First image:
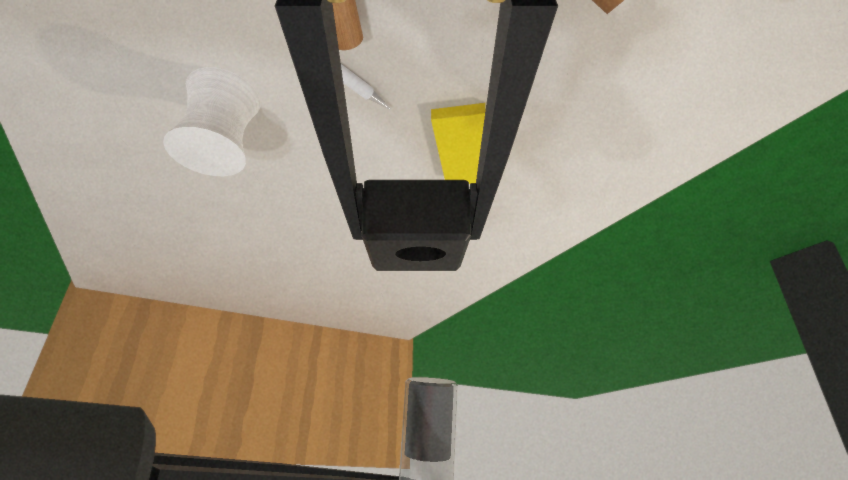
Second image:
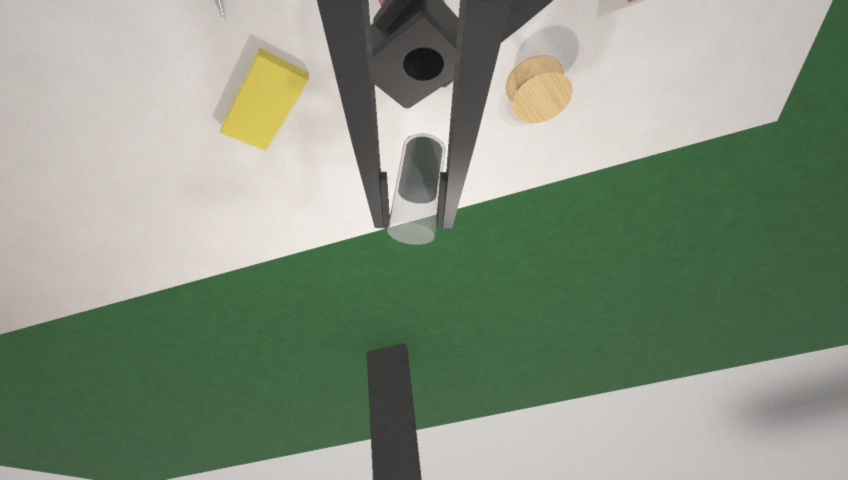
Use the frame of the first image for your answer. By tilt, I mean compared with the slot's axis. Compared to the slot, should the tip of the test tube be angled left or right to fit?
Left.
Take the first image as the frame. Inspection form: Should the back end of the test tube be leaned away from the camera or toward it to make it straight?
The back end should be leaned 7.2° toward the camera.
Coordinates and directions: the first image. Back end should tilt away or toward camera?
toward
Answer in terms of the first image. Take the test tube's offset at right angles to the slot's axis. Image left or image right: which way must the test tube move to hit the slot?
Image left
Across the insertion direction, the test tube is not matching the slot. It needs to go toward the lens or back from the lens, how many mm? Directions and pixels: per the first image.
Toward the lens, 3.2 mm.
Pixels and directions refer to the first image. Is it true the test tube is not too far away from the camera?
No
